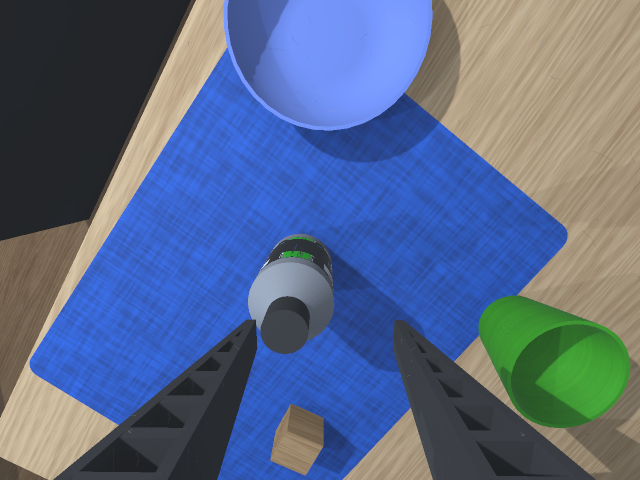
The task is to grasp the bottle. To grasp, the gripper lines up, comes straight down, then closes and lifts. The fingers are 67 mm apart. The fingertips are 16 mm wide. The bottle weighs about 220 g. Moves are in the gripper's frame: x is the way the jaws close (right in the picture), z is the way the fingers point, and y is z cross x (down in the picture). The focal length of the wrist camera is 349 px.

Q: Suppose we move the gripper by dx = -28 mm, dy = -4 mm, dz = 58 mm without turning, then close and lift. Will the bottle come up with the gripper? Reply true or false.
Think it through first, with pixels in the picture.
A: Open fingertips: (230, 285) and (333, 285)
Their height above the table: 109 mm
Way in: clear.
The fingers overlap it by 29 mm from their tips.
They meet a corner or a slope.
That's too steep for friction to hold.
Answer: false

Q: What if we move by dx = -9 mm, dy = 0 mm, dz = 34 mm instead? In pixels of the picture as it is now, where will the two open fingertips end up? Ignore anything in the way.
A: (252, 306) and (366, 306)

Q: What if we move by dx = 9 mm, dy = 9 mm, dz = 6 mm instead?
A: (278, 344) and (409, 345)
